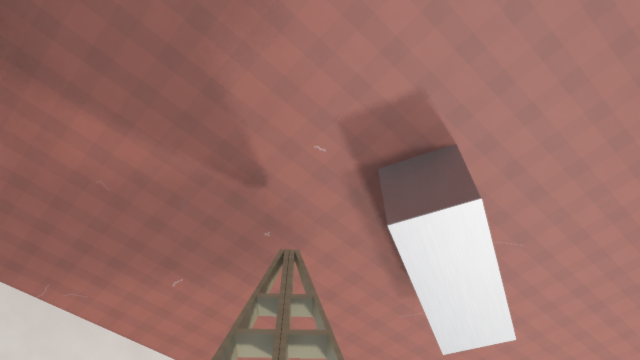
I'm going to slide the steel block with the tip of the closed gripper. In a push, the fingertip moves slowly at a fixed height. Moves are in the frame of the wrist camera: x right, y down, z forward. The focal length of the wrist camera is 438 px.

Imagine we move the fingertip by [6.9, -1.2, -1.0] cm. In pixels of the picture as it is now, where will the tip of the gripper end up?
[490, 224]

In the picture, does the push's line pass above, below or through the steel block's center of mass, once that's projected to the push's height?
Above it

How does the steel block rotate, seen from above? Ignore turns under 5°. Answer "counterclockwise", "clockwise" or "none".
clockwise

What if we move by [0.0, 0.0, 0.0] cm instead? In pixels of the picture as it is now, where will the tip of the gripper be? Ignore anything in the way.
[289, 255]

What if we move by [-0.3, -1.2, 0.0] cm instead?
[282, 220]

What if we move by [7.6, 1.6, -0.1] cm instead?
[498, 299]

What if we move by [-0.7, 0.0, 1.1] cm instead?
[274, 249]
